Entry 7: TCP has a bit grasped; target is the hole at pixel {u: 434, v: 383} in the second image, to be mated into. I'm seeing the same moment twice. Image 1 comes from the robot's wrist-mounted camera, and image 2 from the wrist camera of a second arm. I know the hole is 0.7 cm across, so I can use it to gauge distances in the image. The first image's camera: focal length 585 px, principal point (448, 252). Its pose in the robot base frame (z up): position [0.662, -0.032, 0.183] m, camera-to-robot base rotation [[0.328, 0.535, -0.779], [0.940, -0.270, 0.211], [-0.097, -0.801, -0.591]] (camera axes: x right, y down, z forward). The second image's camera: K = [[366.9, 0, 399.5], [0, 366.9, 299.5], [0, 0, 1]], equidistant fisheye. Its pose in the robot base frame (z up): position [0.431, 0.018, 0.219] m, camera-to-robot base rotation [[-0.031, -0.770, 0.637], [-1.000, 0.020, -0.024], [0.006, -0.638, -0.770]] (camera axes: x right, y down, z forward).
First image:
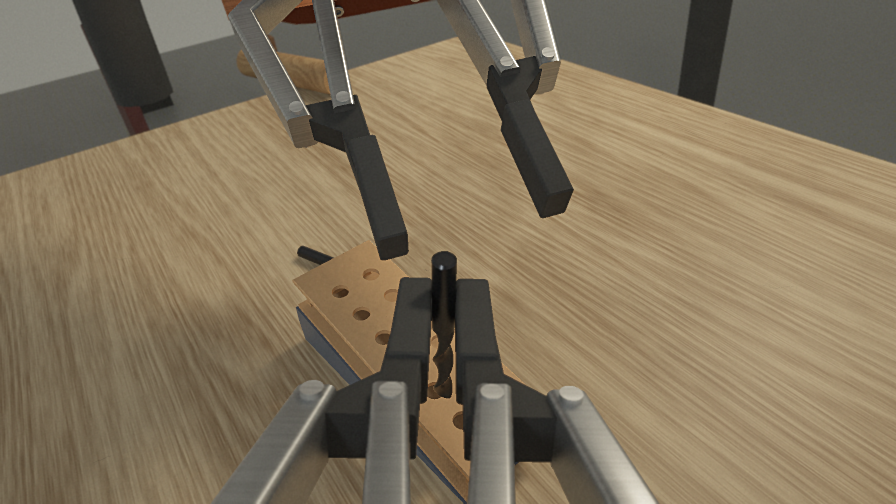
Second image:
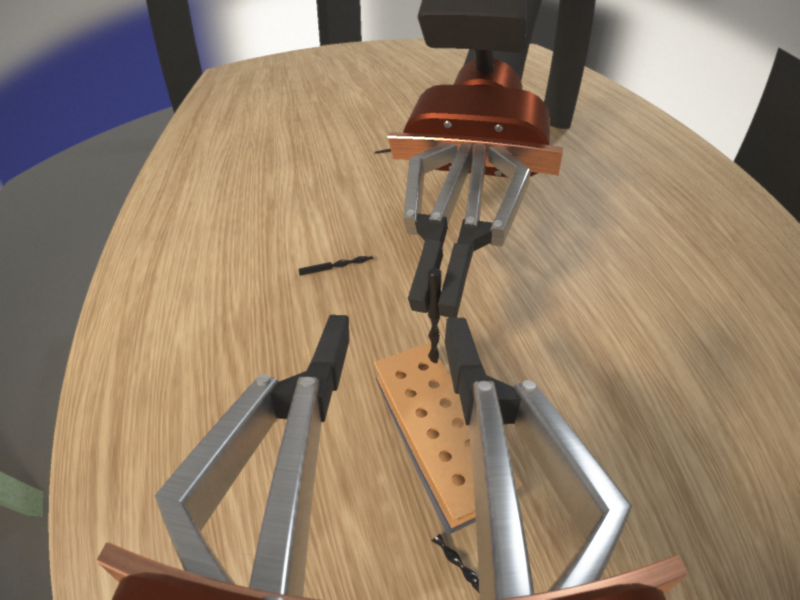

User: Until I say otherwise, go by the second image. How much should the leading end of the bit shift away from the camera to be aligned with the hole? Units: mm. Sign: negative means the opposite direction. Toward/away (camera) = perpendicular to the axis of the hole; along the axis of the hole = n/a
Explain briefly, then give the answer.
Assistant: The second image: leading end at (433, 360), hole at (434, 383)
The first image: leading end at (442, 392), hole at (434, 390)
Let g be the gap along the axis, d the offset away from the second image's camera, and s the offset to the right in the second image
s ≈ -0.6 mm
In the second image it looks 13.8 mm out along the axis: 0.59 g + 0.81 d = 13.8
In the first image it looks -0.7 mm out along the axis: 0.53 g - 0.82 d - 0.2 s = -0.7
Solving: g = 11.7 mm, d = 8.5 mm
Final answer: -8.5
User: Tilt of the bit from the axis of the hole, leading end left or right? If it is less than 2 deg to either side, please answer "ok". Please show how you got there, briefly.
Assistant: Leading end at (433, 360)
50 mm back along its center line: (434, 293)
If it were straight, that would be at (433, 294)
The difference has a component of 1.2 px right
At about 2.04 px/mm, that's 1.2 / 2.04 = 0.6 mm
Its back end leans asin(0.6 / 50) = 1° that way, so its leading end points left
Final answer: ok
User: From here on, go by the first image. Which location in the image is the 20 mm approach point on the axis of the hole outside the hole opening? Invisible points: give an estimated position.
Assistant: (434, 356)
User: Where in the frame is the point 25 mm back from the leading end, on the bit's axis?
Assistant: (443, 348)
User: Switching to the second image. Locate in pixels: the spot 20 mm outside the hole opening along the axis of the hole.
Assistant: (434, 362)
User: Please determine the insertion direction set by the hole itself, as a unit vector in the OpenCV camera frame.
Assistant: [0.06, 0.76, 0.65]
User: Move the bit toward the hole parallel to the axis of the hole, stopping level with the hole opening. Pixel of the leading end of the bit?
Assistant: (433, 372)
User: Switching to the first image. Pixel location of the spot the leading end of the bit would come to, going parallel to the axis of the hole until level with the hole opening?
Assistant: (442, 411)
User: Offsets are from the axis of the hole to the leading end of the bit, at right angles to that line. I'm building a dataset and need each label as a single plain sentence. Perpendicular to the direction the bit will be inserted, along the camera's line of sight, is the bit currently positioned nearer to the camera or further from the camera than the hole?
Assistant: It is positioned nearer to the camera.
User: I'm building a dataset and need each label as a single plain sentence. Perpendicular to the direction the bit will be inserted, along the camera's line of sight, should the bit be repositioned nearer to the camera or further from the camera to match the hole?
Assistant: It should be repositioned further from the camera.
